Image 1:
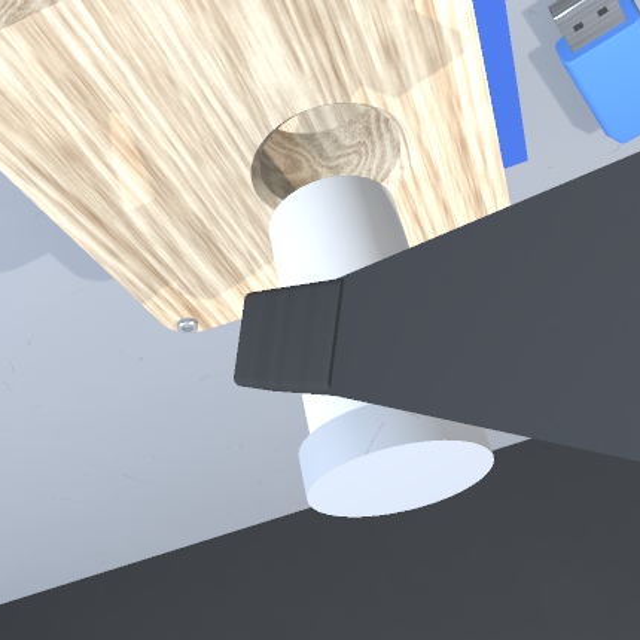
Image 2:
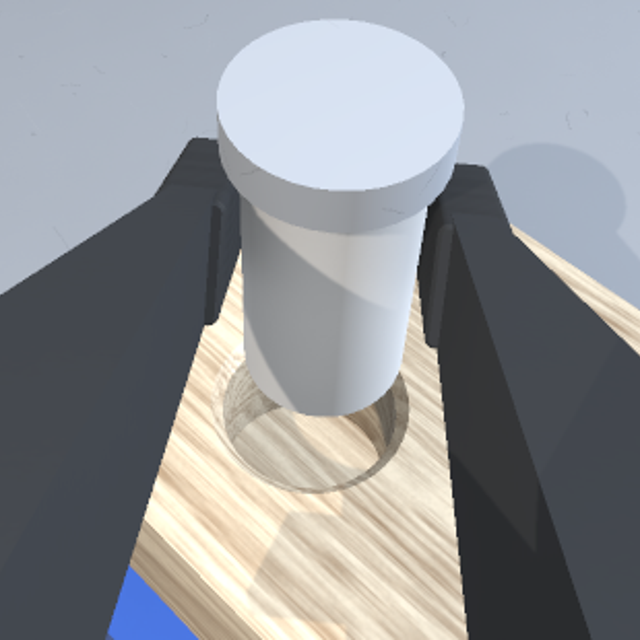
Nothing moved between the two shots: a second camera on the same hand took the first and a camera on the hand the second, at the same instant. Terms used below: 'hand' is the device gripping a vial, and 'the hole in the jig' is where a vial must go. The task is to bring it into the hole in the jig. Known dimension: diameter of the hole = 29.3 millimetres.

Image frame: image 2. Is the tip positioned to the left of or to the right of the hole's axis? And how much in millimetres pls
right, 1.2 mm
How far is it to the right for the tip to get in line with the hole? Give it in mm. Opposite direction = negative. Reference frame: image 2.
-1.2
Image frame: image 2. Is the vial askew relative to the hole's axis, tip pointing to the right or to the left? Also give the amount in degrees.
right, 1°
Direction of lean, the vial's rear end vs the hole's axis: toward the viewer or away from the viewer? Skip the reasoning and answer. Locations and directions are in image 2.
toward
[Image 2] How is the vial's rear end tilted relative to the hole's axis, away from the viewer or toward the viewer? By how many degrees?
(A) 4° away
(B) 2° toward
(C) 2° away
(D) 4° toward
B
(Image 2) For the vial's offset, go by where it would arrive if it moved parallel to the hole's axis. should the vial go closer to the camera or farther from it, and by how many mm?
closer to the camera, 2.0 mm
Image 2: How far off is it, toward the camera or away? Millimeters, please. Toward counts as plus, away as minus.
-2.0 mm
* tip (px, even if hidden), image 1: (331, 218)
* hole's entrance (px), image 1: (331, 166)
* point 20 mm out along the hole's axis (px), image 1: (348, 244)
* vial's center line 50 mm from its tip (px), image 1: (391, 448)
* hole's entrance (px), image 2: (310, 401)
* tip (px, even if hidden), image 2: (323, 349)
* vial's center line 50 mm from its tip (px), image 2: (338, 132)
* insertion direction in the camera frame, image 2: [-0.06, 0.71, 0.70]
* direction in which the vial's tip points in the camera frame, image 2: [-0.04, 0.69, 0.72]
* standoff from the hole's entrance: 12.4 mm
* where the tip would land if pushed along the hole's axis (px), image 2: (318, 392)
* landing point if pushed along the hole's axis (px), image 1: (321, 171)
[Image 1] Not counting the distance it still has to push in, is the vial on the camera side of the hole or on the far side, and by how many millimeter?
On the far side, 0.6 mm.
